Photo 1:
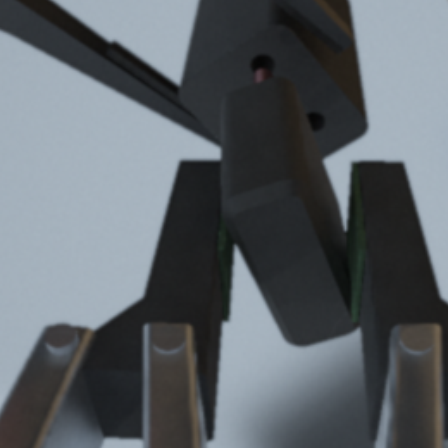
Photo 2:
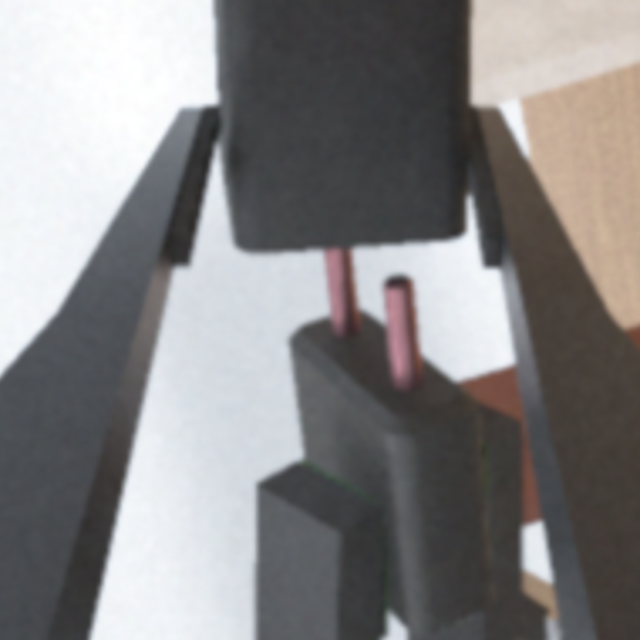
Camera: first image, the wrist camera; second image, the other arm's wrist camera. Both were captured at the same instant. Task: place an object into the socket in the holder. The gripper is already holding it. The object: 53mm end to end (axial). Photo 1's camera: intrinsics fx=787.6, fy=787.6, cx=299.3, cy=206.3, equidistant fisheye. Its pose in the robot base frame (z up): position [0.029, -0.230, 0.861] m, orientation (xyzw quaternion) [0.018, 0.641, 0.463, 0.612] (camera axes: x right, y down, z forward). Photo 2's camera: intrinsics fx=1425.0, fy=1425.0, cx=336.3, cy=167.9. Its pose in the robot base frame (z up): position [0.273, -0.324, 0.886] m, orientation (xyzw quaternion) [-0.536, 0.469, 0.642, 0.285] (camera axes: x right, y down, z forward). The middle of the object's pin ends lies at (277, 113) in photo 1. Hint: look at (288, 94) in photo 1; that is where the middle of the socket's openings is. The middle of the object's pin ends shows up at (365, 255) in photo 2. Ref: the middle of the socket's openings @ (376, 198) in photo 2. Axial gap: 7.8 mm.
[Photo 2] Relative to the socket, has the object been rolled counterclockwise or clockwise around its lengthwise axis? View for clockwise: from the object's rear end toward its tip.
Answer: clockwise

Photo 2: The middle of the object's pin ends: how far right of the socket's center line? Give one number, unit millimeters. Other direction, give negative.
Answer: -1.5

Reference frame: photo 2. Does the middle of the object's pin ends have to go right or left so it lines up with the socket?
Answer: right

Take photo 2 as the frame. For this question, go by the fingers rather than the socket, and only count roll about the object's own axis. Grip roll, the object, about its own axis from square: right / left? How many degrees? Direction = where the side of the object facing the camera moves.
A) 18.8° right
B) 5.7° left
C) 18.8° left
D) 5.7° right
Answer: C

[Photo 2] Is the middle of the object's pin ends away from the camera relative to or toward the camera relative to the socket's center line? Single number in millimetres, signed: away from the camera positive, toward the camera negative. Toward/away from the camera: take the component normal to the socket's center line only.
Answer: -1.8

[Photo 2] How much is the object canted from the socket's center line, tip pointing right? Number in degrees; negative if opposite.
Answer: -5.2

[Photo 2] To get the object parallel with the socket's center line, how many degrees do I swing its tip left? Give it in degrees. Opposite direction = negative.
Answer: -5.2
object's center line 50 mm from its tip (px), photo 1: (296, 267)
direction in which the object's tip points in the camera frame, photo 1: [-0.08, -0.61, 0.79]
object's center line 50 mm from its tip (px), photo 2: (397, 551)
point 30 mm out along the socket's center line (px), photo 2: (377, 388)
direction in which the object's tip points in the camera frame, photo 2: [-0.11, -0.93, -0.36]
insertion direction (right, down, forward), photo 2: [-0.02, -0.94, -0.35]
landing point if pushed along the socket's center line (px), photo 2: (365, 203)
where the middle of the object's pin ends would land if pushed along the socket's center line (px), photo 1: (278, 93)

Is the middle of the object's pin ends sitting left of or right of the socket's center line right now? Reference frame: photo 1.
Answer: left

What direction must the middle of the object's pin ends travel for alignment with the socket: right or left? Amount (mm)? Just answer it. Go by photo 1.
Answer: right, 2.4 mm
